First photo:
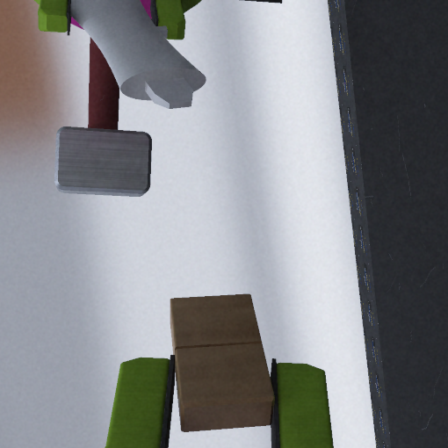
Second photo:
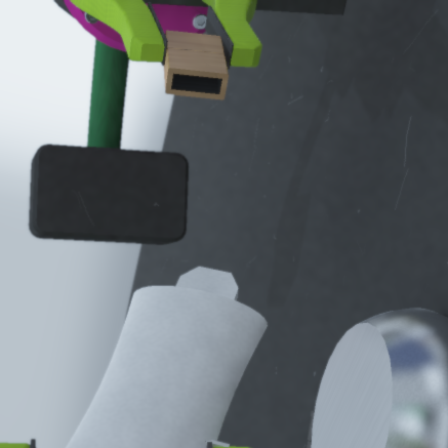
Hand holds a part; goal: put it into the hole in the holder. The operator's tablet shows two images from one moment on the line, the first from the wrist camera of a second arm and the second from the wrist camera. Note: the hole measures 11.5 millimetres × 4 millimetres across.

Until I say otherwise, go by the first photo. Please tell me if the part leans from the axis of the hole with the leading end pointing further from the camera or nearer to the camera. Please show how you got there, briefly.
Leading end at (180, 105)
50 mm back along its center line: (114, 19)
If it were straight, that would be at (166, 26)
The difference has a component of 19.1 px nearer to the camera
At about 3.42 px/mm, that's 19.1 / 3.42 = 5.6 mm
Its back end leans asin(5.6 / 50) = 6° that way, so its leading end points further from the camera
Answer: Further
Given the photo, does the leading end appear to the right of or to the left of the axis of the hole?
Right
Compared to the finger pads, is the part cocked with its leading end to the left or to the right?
Right
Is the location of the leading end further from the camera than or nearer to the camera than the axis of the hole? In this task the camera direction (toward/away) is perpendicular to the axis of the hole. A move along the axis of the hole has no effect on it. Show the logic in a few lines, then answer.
The first photo: leading end at (180, 105), hole at (210, 310)
The second photo: leading end at (214, 273), hole at (196, 84)
Let g be the gap along the axis, d the offset away from the first photo's camera, and s the offset to the right in the first photo
s ≈ 0.9 mm
In the first photo it looks 49.4 mm out along the axis: 0.67 g - 0.74 d = 49.4
In the second photo it looks -1.1 mm across the axis (right is positive): 0.41 d + 0.91 s = -1.1
Solving: g = 68.6 mm, d = -4.7 mm
Answer: Nearer
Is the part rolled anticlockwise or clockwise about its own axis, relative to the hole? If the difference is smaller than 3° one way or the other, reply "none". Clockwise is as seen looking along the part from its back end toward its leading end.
Anticlockwise
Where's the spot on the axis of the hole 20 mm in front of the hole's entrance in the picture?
(199, 241)
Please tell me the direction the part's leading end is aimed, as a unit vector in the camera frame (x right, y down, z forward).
[0.42, 0.62, -0.67]
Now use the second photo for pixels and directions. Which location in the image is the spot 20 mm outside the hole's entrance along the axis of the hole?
(201, 122)
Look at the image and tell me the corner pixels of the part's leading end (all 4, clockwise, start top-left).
(199, 266), (231, 273), (230, 279), (198, 272)
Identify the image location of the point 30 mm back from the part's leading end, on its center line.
(166, 389)
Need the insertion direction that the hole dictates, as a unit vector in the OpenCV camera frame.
[0.00, -0.60, 0.80]
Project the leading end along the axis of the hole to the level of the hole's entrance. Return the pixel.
(194, 103)
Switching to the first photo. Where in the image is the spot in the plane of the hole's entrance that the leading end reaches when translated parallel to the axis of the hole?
(212, 288)
